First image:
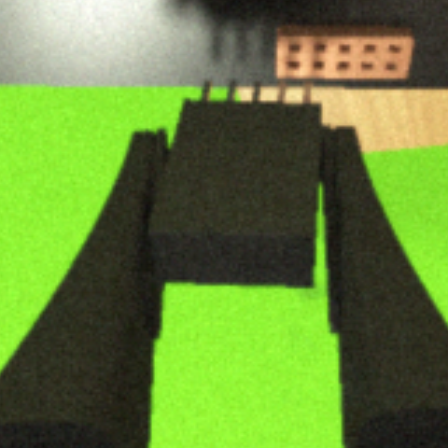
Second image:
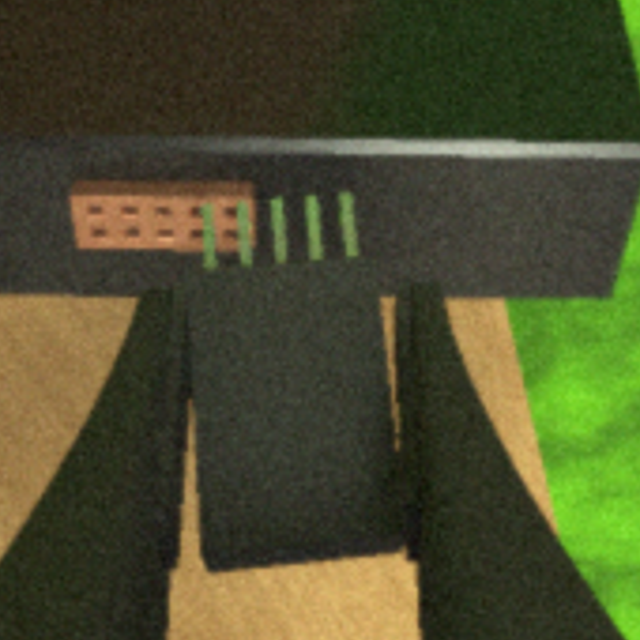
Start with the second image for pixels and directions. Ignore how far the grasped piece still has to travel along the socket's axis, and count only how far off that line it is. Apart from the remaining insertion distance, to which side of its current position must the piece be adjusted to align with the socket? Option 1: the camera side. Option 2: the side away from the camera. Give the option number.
2
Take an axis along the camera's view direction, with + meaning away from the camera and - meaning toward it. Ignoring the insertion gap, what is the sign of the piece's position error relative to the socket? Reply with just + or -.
-
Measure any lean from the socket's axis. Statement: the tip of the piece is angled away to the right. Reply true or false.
false
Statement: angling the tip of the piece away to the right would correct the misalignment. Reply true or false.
true
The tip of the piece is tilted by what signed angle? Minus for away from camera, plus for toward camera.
+17°
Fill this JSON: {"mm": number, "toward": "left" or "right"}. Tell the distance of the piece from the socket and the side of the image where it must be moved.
{"mm": 11.5, "toward": "left"}
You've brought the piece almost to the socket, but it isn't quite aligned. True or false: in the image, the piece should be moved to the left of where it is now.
True
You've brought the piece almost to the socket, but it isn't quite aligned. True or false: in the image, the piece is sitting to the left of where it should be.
False
